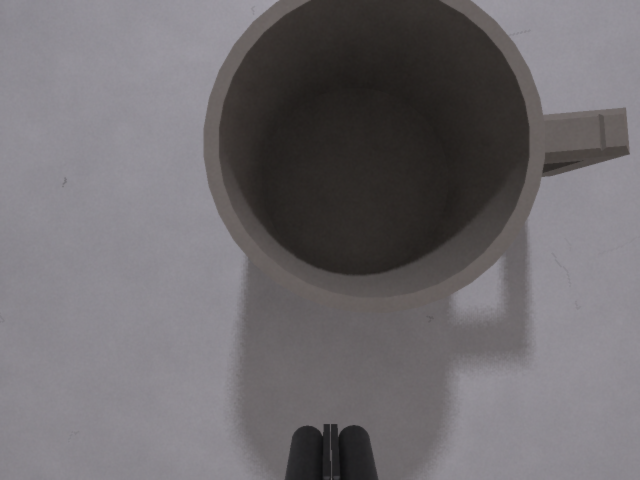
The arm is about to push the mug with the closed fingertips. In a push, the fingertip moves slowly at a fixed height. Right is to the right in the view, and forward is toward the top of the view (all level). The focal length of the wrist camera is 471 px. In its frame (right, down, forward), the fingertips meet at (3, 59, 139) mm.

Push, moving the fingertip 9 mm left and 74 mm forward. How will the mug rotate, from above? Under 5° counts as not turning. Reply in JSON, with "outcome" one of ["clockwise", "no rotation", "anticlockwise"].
{"outcome": "clockwise"}

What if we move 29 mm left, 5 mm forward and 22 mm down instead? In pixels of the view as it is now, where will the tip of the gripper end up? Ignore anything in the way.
(243, 398)

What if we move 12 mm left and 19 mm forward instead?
(291, 375)

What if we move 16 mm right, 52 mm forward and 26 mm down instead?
(374, 259)
